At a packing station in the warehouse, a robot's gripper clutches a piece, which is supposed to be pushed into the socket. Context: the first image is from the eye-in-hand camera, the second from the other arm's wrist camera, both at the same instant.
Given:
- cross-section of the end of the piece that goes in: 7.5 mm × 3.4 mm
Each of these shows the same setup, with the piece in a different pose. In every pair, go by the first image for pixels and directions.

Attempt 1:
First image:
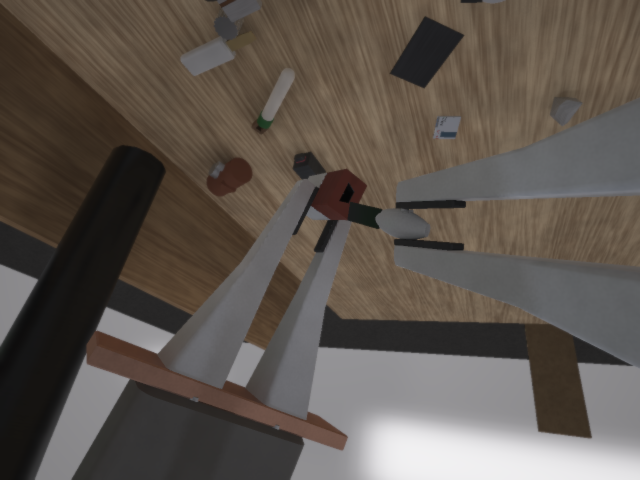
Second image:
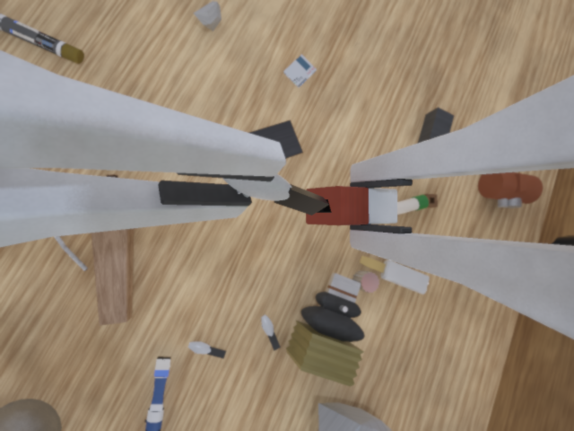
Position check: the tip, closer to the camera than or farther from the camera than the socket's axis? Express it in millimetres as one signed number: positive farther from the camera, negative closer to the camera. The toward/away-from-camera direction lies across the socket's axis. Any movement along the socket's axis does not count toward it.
-4.8
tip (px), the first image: [351, 211]
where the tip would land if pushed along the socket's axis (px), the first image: [339, 211]

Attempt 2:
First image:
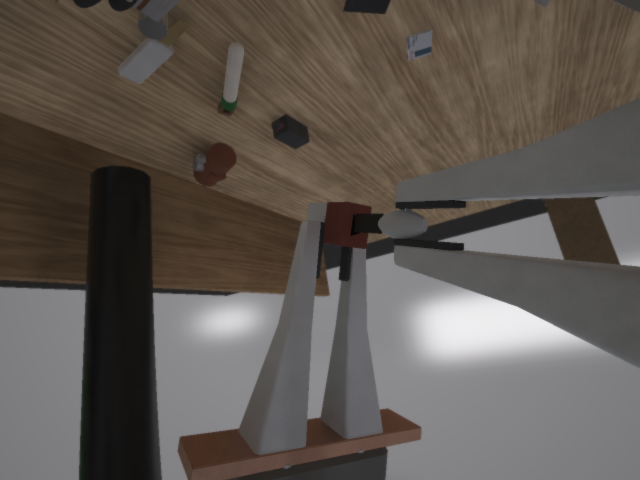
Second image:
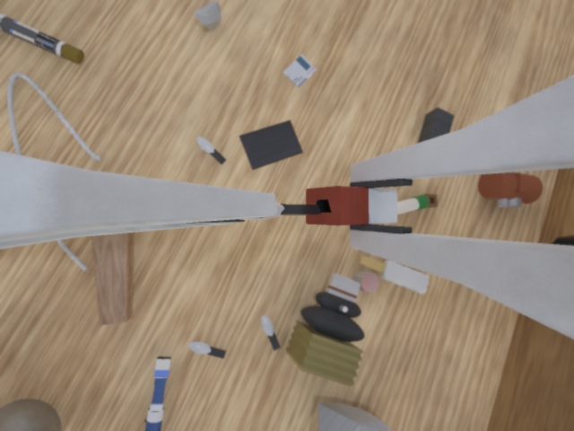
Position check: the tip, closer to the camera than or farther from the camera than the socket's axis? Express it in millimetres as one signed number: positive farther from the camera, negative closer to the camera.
-1.3
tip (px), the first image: [358, 223]
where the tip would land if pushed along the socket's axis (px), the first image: [354, 222]

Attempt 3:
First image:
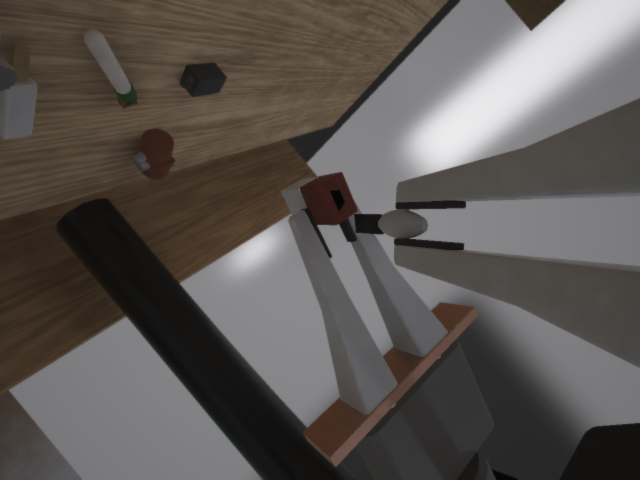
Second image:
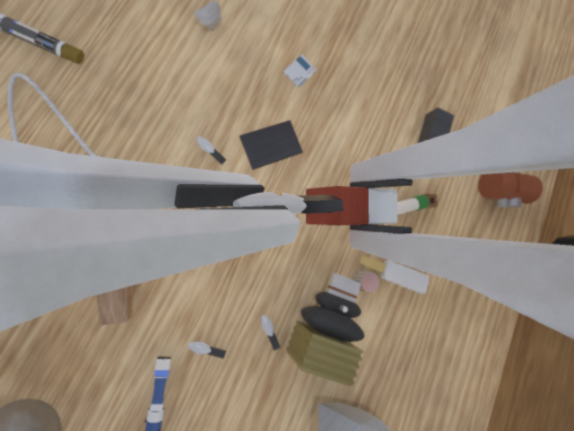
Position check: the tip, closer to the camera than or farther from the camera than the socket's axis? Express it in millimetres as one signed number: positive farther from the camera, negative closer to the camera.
5.9
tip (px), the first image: [358, 222]
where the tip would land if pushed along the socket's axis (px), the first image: [351, 222]

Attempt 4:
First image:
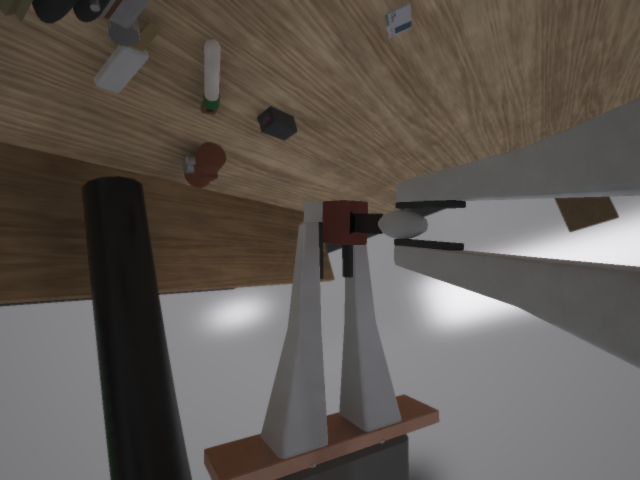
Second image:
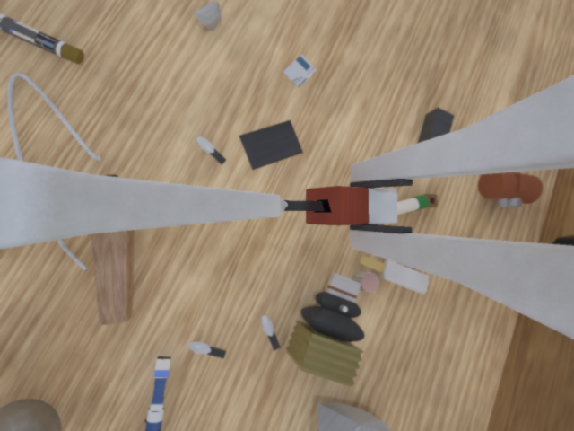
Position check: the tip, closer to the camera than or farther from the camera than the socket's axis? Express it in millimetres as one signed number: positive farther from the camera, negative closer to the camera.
0.0
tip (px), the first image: [358, 223]
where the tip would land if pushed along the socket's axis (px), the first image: [354, 222]

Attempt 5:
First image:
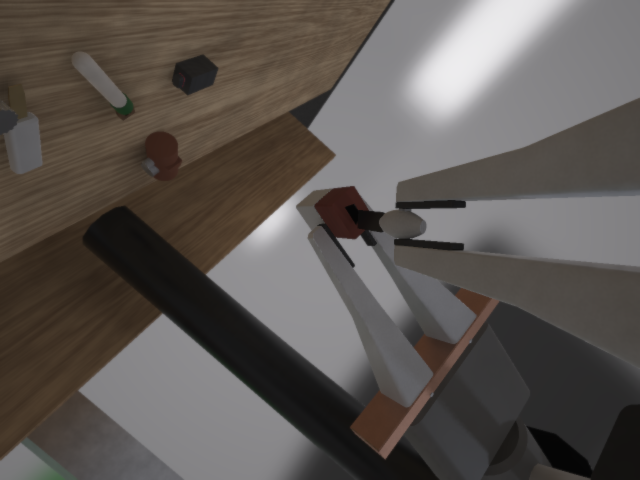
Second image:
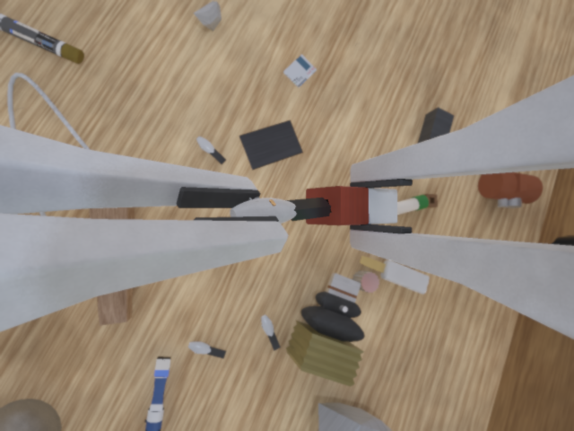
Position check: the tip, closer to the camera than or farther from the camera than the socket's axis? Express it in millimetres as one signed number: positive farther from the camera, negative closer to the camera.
2.2
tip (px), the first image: [361, 219]
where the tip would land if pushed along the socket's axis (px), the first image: [358, 219]
